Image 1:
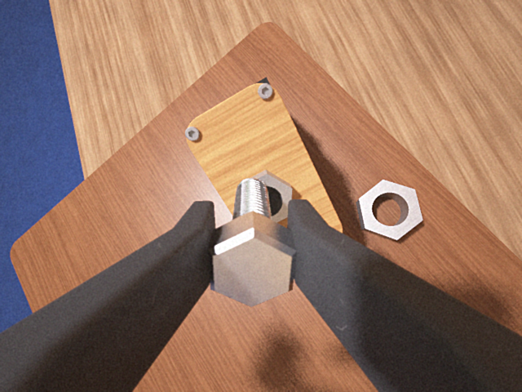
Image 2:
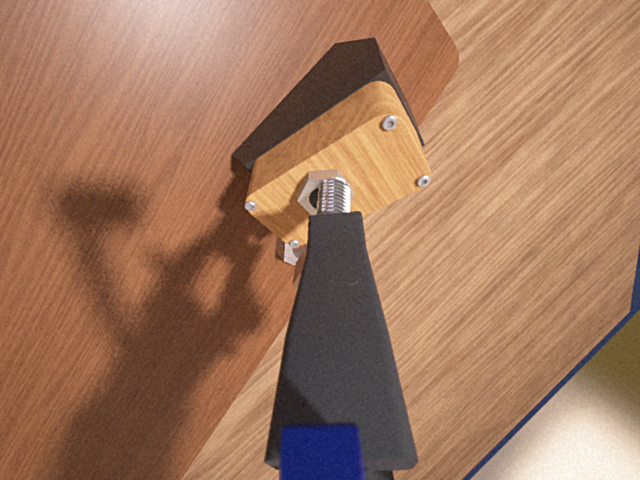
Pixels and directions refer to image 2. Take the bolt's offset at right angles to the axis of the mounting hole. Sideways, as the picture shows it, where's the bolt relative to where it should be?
Too far right

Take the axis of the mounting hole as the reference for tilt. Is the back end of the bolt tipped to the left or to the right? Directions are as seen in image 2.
left

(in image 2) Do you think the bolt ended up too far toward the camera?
Yes

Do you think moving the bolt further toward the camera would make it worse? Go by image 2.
Yes
